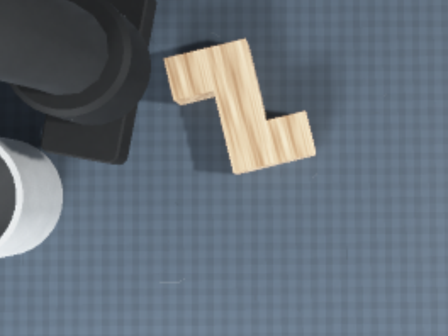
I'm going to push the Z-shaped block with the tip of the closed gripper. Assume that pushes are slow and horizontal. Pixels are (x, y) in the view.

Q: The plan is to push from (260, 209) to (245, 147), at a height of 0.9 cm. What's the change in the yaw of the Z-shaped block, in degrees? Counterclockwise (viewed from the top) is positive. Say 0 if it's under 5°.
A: 0
